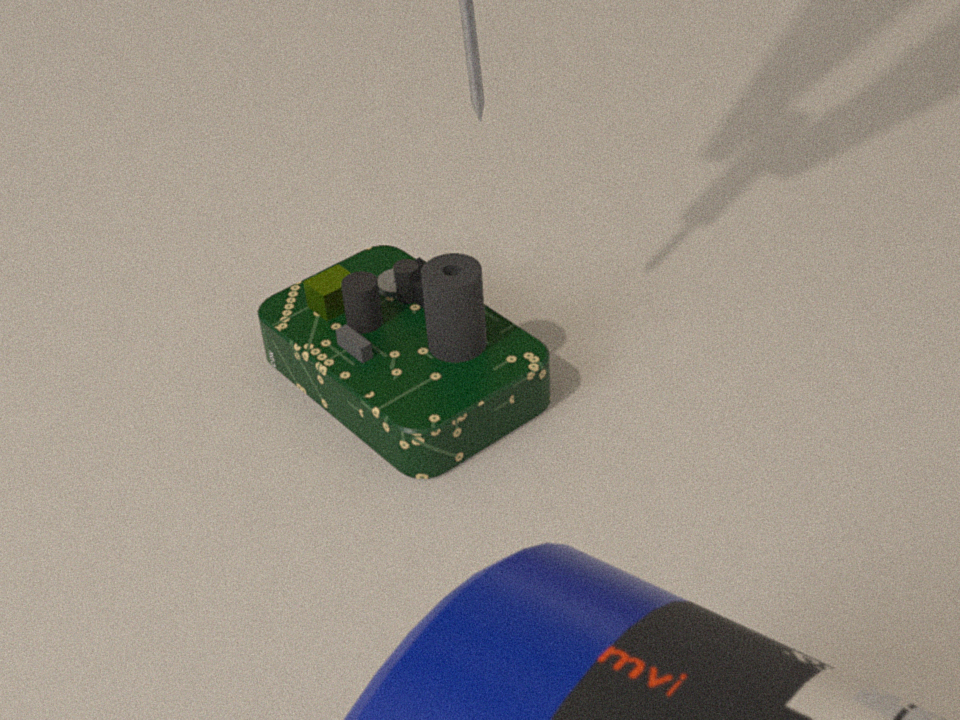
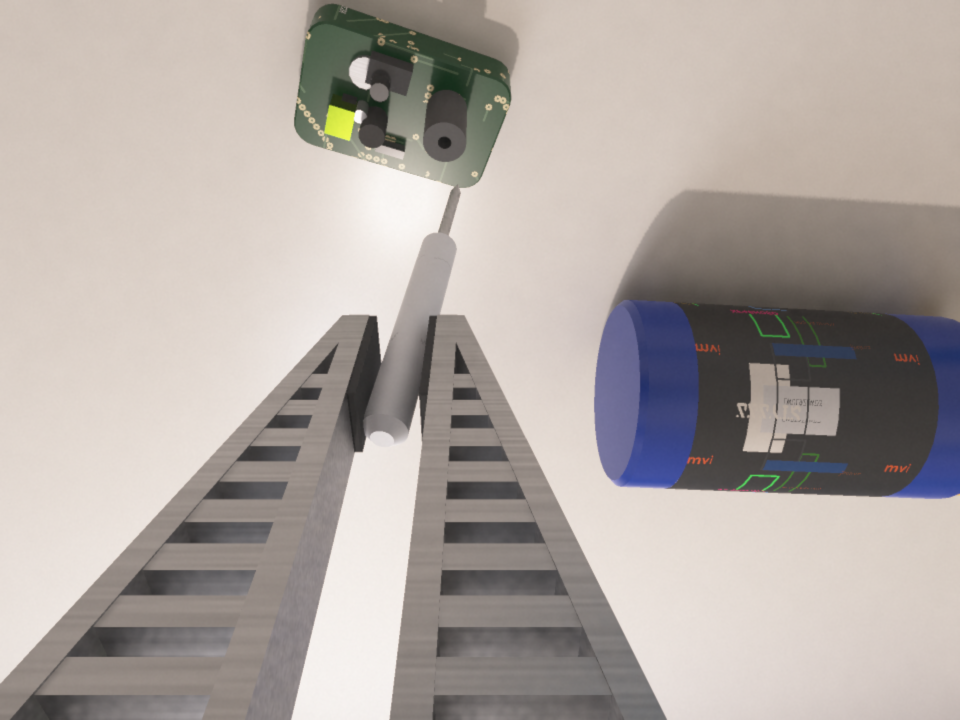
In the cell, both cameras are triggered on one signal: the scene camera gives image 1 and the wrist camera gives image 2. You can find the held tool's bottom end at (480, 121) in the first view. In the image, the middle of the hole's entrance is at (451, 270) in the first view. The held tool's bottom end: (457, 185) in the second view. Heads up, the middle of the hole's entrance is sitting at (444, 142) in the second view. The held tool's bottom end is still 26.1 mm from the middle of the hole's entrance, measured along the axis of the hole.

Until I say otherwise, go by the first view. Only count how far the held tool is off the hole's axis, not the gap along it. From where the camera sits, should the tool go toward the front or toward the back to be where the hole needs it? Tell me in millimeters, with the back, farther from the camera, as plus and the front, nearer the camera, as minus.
-2.6 mm

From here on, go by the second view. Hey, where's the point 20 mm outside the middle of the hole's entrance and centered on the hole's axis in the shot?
(441, 191)

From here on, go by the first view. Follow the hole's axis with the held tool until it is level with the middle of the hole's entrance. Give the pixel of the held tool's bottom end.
(488, 259)

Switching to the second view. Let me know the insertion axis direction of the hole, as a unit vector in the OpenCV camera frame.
[0.00, -0.74, 0.67]

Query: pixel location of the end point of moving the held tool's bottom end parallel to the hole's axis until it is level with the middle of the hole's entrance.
(460, 120)

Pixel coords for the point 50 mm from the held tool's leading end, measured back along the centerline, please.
(408, 350)

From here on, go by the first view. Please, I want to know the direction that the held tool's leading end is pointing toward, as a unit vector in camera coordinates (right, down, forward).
[0.11, 0.85, 0.52]

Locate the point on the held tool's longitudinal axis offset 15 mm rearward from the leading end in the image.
(469, 27)

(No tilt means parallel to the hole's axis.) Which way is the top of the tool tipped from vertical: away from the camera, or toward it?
away

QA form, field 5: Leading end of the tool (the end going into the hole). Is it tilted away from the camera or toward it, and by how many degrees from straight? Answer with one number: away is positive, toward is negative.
-8°

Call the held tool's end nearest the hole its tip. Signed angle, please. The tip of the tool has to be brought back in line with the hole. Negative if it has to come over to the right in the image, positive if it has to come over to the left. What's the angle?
3°

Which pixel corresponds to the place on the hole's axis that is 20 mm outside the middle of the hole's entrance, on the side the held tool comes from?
(443, 166)

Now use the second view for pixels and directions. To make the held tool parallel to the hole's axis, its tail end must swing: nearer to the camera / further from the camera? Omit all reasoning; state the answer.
Further

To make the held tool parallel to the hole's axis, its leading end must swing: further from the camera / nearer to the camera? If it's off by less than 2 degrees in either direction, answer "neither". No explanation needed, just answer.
Nearer
